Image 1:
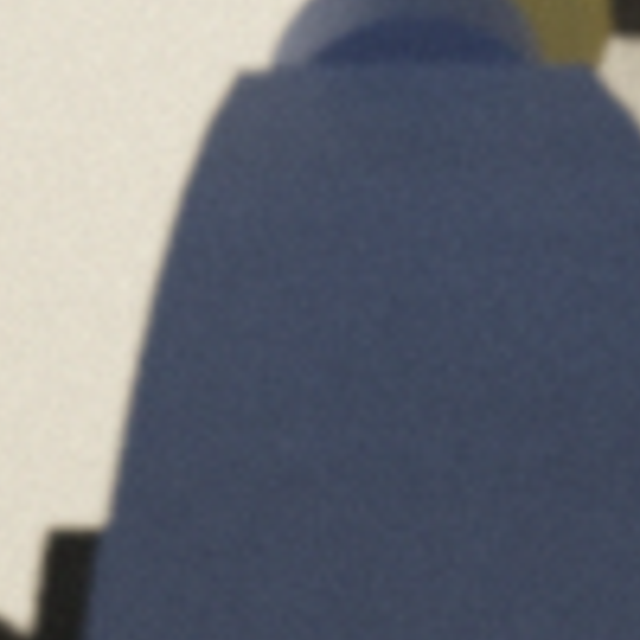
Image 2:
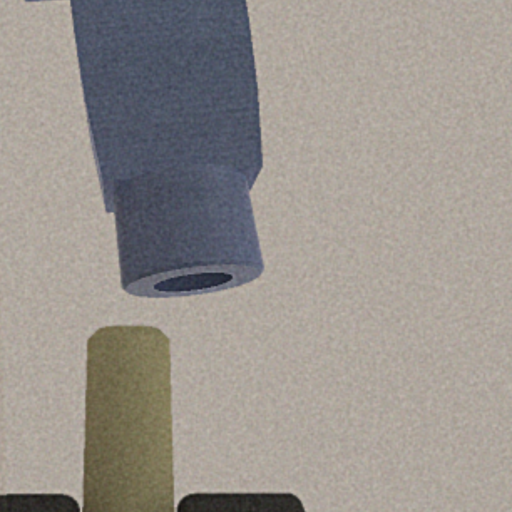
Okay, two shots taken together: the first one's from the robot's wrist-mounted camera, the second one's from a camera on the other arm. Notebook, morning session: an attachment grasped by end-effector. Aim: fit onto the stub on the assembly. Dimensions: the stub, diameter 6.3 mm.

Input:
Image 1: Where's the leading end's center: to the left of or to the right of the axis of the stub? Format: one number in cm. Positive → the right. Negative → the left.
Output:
-0.5
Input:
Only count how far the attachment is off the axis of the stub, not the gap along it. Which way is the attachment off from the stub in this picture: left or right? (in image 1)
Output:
left
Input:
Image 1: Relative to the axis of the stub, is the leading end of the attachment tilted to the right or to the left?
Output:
left
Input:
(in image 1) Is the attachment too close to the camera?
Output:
No.
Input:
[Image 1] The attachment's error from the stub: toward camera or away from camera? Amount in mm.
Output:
Away from camera, 2 mm.
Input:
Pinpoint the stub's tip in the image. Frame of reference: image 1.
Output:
(536, 35)
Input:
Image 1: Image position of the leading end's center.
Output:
(406, 97)
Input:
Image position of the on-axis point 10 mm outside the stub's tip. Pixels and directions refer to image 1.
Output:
(534, 121)
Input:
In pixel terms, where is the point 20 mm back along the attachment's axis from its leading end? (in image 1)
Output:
(427, 317)
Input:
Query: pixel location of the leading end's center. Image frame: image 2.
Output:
(193, 282)
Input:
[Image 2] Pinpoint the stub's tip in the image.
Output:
(128, 329)
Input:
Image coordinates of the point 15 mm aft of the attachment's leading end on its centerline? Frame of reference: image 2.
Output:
(169, 120)
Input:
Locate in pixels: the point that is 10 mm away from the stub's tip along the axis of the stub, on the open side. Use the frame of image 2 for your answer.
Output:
(128, 206)
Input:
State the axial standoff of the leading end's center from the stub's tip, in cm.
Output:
0.4 cm
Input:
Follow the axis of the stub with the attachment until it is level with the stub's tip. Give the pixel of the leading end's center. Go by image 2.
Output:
(195, 332)
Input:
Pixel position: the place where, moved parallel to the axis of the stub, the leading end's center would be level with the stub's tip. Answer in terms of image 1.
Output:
(412, 64)
